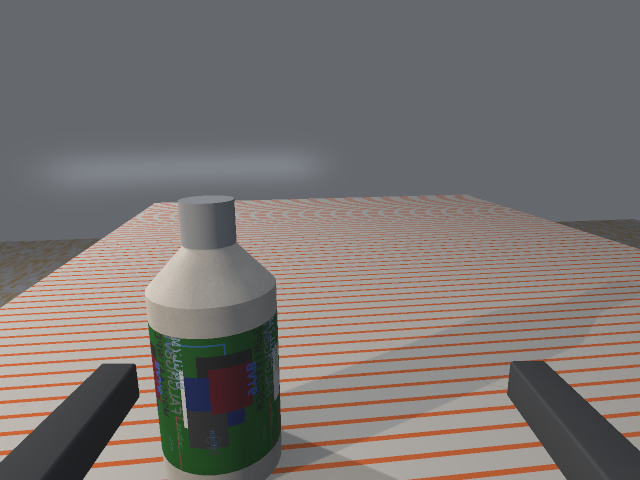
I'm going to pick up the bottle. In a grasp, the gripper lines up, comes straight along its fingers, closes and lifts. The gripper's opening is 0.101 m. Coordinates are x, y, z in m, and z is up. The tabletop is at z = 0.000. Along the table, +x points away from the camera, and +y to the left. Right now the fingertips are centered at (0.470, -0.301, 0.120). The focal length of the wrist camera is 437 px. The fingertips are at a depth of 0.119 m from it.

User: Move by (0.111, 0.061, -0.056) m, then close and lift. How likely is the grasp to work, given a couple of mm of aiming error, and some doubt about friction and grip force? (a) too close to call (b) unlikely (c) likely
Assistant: c

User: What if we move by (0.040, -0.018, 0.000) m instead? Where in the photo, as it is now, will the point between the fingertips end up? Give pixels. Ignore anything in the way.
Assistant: (370, 317)

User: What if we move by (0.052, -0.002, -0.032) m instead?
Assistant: (326, 379)
